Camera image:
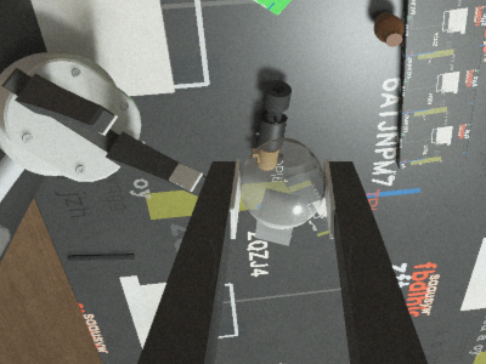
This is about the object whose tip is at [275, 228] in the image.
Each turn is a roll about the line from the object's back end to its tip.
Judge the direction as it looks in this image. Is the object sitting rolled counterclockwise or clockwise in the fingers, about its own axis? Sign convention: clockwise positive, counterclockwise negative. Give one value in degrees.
12.0
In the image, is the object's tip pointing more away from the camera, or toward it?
away
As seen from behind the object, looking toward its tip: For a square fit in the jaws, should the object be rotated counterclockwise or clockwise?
counterclockwise
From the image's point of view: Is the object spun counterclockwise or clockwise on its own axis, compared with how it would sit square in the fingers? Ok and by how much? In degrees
clockwise, 12.0°
